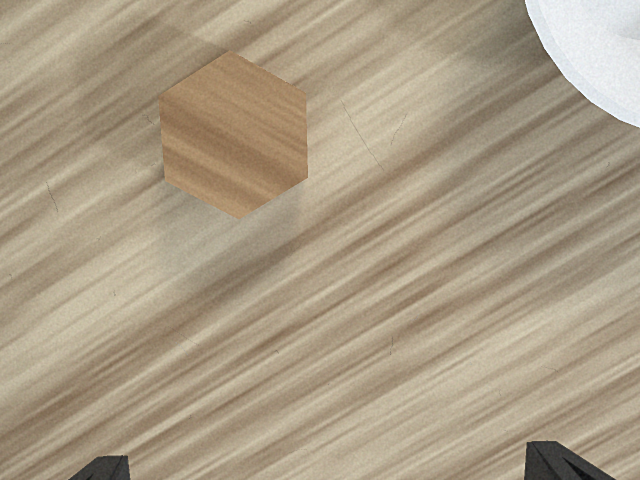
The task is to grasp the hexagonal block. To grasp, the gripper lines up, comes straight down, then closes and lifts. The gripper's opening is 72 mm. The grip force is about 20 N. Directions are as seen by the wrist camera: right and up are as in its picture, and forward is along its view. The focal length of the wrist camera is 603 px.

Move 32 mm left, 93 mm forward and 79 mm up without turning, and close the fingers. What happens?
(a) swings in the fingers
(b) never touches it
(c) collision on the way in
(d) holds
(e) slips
d
